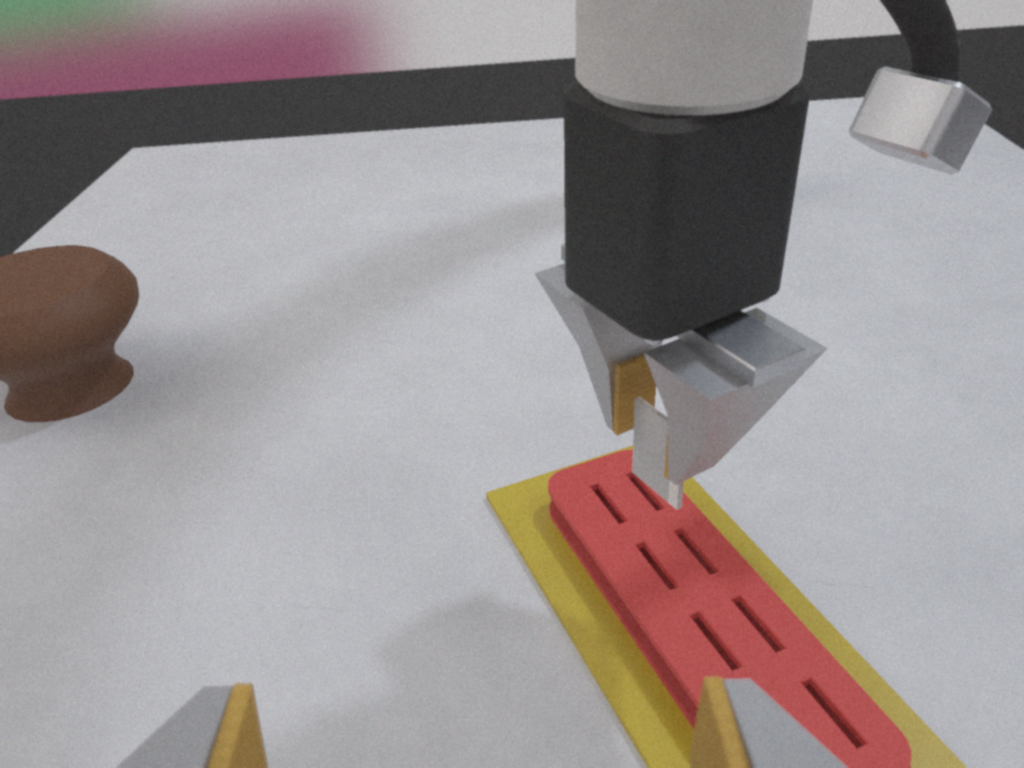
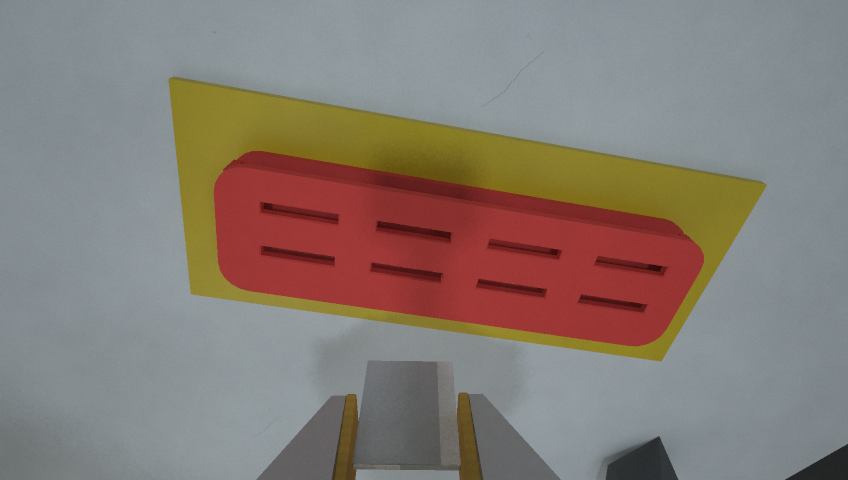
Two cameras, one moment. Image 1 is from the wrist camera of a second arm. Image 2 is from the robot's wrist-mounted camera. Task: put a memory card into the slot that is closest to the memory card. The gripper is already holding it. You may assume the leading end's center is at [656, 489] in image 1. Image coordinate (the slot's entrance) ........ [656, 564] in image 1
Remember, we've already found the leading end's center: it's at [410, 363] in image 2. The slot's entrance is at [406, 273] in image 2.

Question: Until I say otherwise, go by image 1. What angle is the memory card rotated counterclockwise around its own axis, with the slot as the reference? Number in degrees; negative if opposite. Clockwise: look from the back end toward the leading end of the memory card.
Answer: +9
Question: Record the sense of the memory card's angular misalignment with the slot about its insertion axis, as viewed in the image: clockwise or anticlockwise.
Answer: anticlockwise
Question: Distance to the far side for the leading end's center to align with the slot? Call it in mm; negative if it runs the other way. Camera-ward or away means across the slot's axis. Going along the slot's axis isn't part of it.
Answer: +4.5
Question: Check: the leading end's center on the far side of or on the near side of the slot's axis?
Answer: Near side
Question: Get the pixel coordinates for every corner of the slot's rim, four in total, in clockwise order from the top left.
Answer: [635, 544], [644, 541], [679, 586], [670, 589]
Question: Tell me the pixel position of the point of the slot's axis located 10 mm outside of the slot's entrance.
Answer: [657, 544]
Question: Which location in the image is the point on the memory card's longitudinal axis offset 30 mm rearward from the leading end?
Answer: [660, 419]
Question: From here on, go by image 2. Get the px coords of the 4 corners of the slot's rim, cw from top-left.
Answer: [371, 263], [443, 274], [441, 282], [370, 272]
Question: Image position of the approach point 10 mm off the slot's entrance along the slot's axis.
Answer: [405, 289]
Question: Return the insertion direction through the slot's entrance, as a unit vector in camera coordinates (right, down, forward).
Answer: [0.01, -0.50, 0.87]
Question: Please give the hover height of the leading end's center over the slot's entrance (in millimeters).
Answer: 40.4 mm
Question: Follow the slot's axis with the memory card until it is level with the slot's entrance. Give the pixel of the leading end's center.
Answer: [414, 281]
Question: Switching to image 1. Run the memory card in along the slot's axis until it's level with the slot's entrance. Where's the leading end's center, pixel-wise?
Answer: [653, 573]
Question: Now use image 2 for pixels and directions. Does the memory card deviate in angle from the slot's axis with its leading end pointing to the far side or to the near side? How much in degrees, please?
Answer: Far side, 1°
